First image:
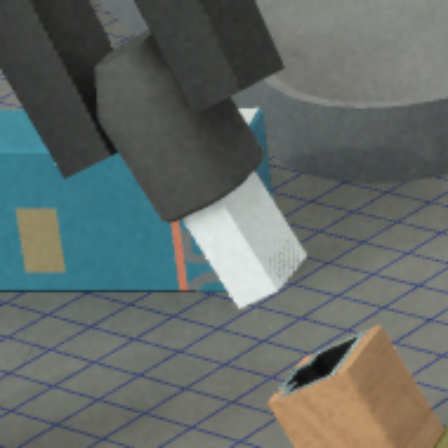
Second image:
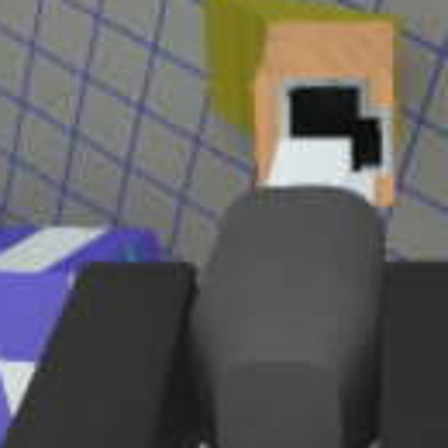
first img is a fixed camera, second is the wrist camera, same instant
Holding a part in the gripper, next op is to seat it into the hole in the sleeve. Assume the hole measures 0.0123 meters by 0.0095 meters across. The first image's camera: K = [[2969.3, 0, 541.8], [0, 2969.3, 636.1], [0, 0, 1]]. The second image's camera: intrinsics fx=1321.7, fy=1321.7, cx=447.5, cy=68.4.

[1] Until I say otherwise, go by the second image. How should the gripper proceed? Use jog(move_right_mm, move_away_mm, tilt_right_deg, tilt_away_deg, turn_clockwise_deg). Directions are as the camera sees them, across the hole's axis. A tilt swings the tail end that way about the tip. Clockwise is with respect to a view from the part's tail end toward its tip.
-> jog(0.0, 0.1, 0, 1, 0)

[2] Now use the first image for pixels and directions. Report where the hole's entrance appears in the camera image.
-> (324, 363)

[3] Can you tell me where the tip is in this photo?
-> (274, 283)

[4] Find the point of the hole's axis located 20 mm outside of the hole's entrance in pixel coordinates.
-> (248, 241)

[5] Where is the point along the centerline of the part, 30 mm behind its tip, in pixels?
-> (155, 94)

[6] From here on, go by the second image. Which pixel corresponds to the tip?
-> (316, 196)

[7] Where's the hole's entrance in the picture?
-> (325, 142)

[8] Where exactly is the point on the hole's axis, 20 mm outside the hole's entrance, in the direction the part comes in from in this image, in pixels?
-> (311, 228)

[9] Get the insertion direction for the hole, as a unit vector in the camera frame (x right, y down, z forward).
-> [-0.02, -0.34, 0.94]

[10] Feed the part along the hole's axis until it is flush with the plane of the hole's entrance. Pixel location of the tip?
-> (325, 141)

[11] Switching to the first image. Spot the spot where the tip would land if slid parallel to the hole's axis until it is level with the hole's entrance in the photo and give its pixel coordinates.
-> (324, 364)
